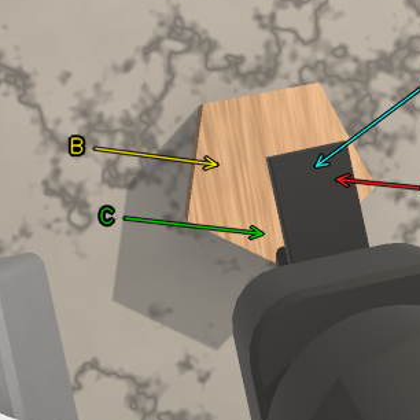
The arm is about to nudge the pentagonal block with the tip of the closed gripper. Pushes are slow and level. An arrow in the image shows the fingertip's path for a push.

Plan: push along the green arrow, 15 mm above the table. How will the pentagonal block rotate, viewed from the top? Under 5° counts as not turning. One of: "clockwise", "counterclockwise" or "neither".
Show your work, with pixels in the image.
The push goes from [124, 218] to [262, 233].
In the image, it goes mostly right.
The center of mass is at [271, 172].
The push's line passes below the center of mass.
Pushing right, below the center of mass, turns it counterclockwise.
Answer: counterclockwise
